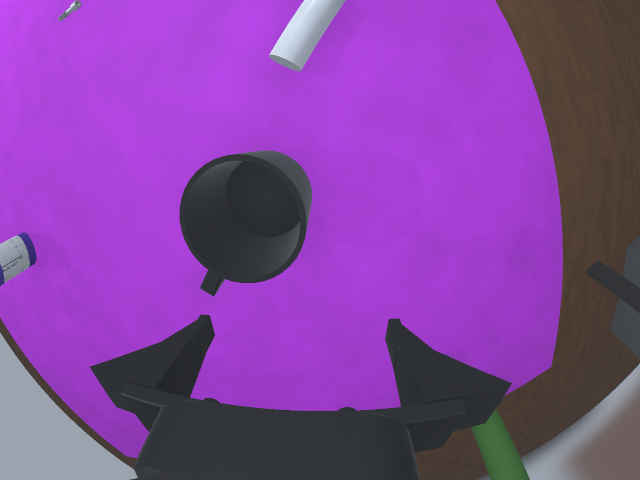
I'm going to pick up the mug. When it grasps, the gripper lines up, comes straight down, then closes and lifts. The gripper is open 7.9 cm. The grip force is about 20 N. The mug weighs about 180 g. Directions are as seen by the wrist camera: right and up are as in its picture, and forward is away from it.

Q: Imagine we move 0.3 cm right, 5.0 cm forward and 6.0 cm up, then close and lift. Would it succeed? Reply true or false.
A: true

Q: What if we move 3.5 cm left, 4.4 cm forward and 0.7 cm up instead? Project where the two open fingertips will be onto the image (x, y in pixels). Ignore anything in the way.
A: [188, 289] and [309, 294]

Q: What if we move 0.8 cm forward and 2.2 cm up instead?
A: [216, 275] and [383, 277]

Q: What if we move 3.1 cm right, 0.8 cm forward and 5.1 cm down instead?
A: [285, 411] and [430, 404]

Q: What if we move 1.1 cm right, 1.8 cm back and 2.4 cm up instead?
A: [218, 280] and [429, 281]

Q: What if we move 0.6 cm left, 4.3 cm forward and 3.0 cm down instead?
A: [232, 348] and [357, 352]

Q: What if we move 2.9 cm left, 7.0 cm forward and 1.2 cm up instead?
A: [212, 278] and [321, 281]

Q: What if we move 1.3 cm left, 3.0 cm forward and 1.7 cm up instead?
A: [211, 278] and [351, 281]
